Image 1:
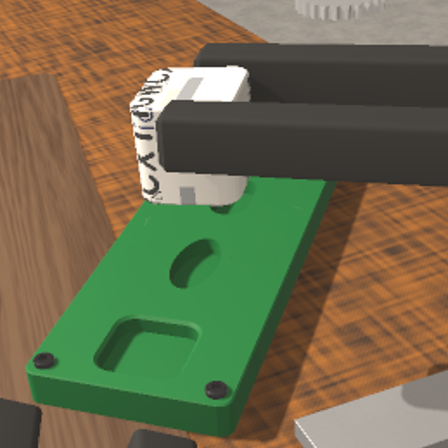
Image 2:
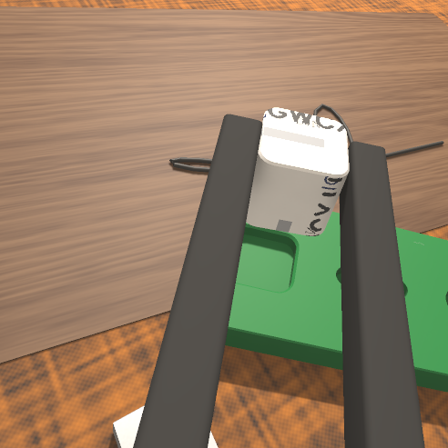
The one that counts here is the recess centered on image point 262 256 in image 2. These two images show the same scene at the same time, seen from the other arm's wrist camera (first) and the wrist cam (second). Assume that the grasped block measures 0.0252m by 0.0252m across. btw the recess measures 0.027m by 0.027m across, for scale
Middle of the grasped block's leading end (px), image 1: [199, 181]
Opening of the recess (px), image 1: [148, 345]
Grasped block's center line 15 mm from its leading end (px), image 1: [194, 127]
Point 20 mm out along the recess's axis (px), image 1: [141, 291]
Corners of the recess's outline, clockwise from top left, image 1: [123, 314], [203, 325], [175, 379], [90, 365]
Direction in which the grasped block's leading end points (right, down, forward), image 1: [0.13, 0.78, 0.61]
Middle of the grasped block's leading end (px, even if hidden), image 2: [285, 200]
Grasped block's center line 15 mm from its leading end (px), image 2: [296, 165]
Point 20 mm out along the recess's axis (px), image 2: [273, 226]
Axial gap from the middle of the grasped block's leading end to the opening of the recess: 58.1 mm
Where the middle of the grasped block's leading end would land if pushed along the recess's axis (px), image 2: [250, 301]
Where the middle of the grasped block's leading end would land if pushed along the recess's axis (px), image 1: [210, 357]
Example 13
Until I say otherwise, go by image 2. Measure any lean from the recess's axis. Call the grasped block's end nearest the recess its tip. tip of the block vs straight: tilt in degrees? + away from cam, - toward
-2°
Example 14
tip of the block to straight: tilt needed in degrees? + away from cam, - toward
+2°
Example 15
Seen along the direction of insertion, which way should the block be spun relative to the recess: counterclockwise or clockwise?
It should be spun clockwise.
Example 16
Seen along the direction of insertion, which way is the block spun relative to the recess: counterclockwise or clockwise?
It's spun counterclockwise.
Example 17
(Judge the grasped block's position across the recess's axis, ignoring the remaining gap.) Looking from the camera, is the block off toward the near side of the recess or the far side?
Near side
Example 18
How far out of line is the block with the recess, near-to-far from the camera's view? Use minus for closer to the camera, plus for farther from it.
-20.4 mm
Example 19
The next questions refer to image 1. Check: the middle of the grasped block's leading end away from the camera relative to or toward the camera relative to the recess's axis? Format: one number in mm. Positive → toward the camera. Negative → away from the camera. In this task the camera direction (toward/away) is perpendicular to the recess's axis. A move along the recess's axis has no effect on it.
8.6
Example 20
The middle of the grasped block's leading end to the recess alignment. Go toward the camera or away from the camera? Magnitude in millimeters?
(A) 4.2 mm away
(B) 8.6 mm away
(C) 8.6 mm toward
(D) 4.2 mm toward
B
